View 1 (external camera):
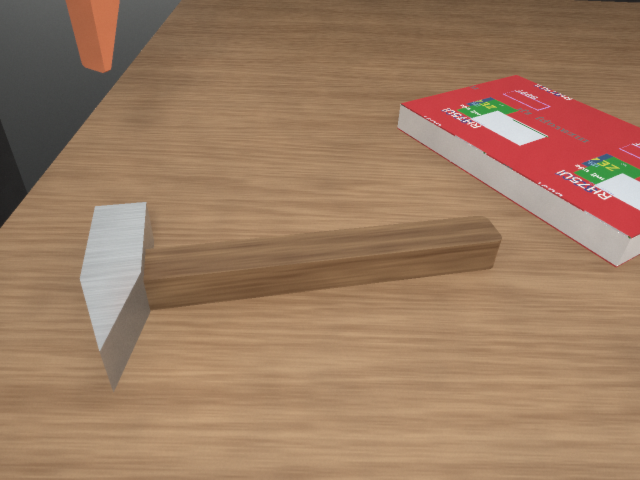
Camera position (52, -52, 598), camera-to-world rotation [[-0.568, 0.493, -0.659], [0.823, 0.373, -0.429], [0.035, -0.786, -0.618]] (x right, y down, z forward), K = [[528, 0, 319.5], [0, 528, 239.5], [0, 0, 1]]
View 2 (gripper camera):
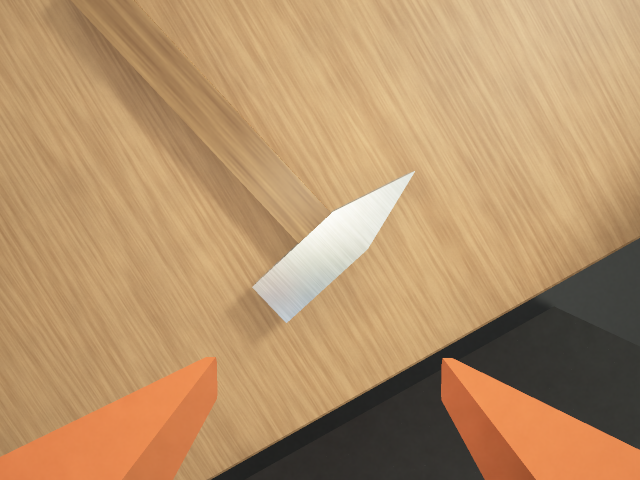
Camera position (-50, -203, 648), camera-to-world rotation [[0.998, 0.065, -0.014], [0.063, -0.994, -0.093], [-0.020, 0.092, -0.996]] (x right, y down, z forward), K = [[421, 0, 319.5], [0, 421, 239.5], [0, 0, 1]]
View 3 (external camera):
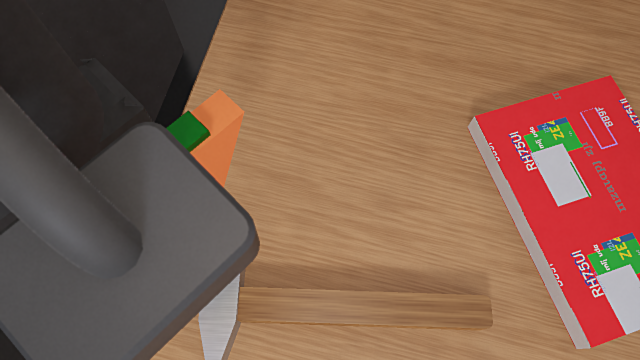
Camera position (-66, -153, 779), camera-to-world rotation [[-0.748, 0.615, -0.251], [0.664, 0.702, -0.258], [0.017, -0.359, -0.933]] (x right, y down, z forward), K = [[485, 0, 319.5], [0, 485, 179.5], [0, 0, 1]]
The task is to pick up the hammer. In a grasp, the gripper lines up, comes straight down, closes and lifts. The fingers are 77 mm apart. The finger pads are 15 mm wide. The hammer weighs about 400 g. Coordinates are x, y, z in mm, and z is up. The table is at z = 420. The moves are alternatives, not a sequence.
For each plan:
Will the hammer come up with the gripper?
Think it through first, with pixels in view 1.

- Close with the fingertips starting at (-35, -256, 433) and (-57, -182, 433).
Open fingertips: (55, 263) and (203, 304)
Their height above the table: 13 mm
Way in: clear.
The fingers overlap it by 12 mm from their tips.
Width at the pads: 35 mm
Once gripped, the pads press on it about 10° from head-on.
Weight: about 400 g
Center of mass: (143, 271), 9 mm horizontally from the middle of where it's gripped
The pads can hold that.
Answer: Yes.

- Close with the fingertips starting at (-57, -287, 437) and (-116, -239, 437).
Open fingertips: (53, 212) and (204, 193)
Their height above the table: 17 mm
Way in: clear.
Between the pads: nothing. They close 4 mm to the side of it.
Answer: No.

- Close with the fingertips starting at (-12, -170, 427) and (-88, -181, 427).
Open fingertips: (142, 397) and (253, 276)
Their height above the table: 7 mm
Way in: a finger hits the hammer at (241, 255).
Answer: No.

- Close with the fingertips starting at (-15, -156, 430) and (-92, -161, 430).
Open fingertips: (174, 405) and (290, 284)
Their height above the table: 10 mm
Way in: a finger hits the hammer at (280, 266).
Answer: No.

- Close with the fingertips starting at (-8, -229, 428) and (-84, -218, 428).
Open fingertips: (39, 331) and (191, 249)
Their height above the table: 8 mm
Way in: clear.
The fingers overlap it by 17 mm from their tips.
Width at the pads: 47 mm
Once gripped, the pads press on it about 30° from head-on.
Weight: about 400 g
Center of mass: (143, 271), 4 mm horizontally from the middle of where it's gripped
The pads can hold that.
Answer: Yes.
